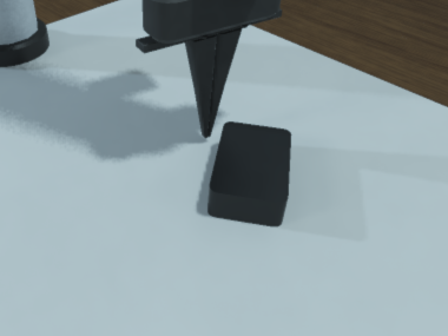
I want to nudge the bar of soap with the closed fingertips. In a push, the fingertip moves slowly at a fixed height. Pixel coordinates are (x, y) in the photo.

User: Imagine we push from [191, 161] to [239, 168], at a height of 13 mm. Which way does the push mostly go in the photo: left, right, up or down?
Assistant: right

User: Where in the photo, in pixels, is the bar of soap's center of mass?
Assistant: [251, 170]

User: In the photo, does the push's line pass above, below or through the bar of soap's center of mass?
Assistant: Through it

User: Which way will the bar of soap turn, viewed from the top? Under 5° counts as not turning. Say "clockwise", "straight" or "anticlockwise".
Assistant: straight
